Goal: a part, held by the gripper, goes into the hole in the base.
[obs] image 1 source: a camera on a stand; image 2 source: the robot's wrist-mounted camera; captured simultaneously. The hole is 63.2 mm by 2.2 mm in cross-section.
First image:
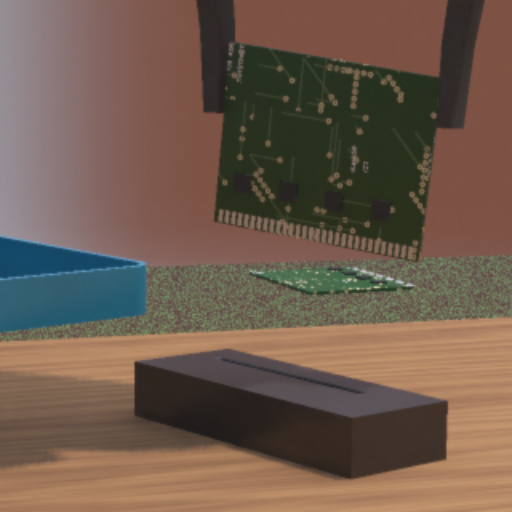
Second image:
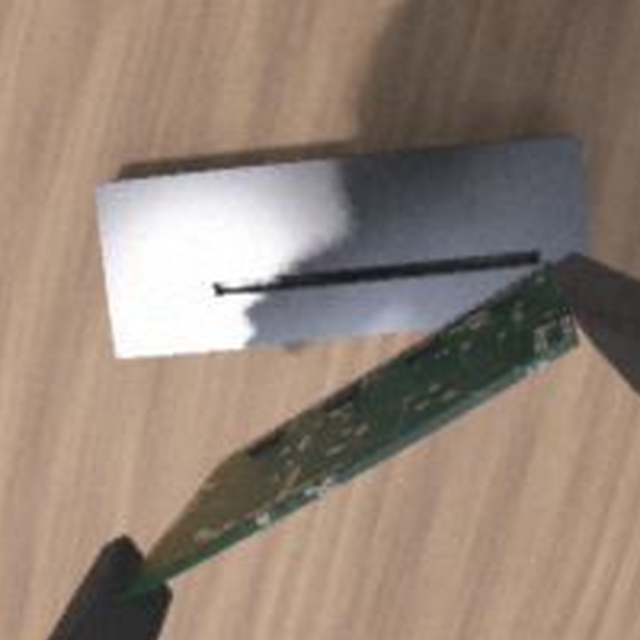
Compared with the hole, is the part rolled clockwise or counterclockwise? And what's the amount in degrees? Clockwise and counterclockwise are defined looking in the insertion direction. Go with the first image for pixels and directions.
Counterclockwise, 27.7 deg

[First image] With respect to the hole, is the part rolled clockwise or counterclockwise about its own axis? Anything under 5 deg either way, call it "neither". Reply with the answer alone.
Counterclockwise

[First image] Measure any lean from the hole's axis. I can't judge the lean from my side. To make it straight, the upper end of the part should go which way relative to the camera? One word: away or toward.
away

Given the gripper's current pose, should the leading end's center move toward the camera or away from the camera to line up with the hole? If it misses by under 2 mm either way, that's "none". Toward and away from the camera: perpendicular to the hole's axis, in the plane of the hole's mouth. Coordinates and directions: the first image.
Toward

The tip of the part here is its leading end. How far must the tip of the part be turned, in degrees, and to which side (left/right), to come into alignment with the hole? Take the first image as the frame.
5.1 degrees, right

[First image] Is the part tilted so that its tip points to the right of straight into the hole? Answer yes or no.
no
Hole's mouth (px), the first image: (287, 374)
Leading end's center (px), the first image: (315, 241)
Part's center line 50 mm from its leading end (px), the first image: (334, 65)
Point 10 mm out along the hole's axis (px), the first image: (288, 340)
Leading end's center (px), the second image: (383, 367)
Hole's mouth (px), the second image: (376, 274)
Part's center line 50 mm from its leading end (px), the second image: (333, 478)
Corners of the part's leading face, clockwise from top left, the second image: (229, 454), (543, 262), (549, 271), (234, 461)
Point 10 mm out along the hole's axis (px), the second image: (377, 282)
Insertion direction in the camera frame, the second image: [0.00, -0.13, 0.99]
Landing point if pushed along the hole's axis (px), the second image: (378, 321)
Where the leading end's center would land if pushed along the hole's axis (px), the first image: (313, 371)
